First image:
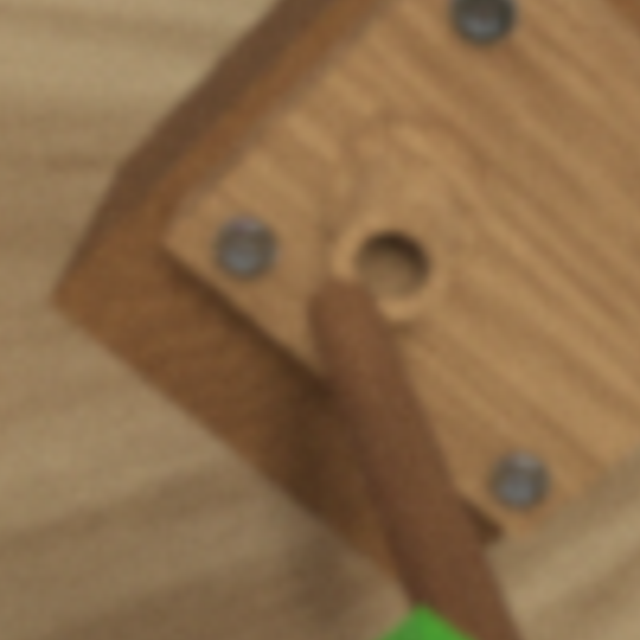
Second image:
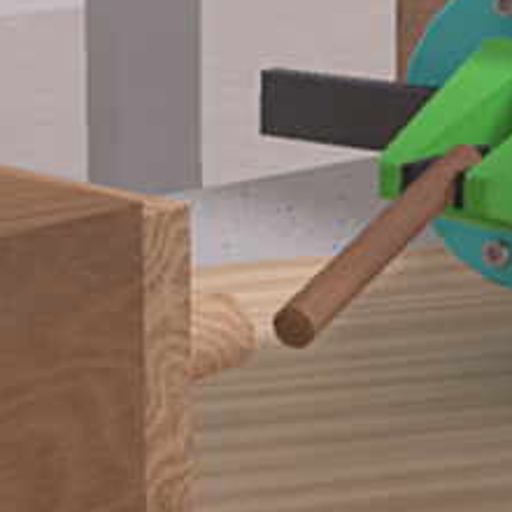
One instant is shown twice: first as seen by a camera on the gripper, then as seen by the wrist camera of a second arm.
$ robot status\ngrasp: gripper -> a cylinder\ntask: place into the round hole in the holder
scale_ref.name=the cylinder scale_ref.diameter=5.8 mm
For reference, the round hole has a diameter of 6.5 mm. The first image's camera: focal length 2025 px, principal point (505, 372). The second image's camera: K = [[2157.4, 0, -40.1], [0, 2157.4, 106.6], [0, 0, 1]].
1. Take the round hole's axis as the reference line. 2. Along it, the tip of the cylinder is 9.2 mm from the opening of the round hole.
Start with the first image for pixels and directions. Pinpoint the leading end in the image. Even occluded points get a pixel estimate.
(340, 306)
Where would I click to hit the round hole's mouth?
(391, 266)
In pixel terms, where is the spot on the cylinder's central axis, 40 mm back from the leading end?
(460, 612)
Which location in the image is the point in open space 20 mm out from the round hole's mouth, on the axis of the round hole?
(366, 384)
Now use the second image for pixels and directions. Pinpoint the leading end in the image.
(290, 330)
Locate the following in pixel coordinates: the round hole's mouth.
(225, 329)
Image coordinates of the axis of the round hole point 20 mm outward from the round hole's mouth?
(326, 297)
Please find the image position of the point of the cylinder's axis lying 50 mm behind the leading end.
(438, 186)
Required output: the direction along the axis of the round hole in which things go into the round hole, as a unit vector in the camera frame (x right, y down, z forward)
[-0.75, 0.15, -0.65]
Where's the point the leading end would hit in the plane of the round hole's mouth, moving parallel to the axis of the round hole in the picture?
(242, 346)
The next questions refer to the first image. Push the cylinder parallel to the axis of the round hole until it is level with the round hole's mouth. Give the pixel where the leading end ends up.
(353, 256)
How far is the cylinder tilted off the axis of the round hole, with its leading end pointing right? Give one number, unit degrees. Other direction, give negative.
-17
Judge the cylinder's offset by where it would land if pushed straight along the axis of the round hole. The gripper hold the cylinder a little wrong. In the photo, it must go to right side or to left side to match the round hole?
Right side
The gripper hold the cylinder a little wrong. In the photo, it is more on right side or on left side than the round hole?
Left side
